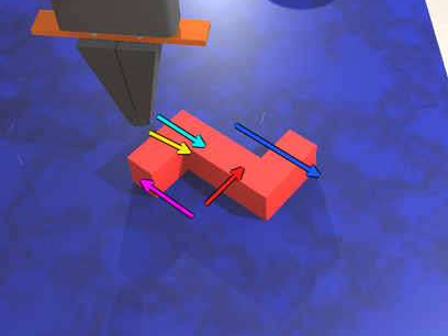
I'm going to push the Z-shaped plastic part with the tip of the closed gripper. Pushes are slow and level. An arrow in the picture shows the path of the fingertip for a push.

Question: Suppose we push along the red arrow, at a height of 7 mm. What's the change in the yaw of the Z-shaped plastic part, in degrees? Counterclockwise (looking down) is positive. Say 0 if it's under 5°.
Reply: 27
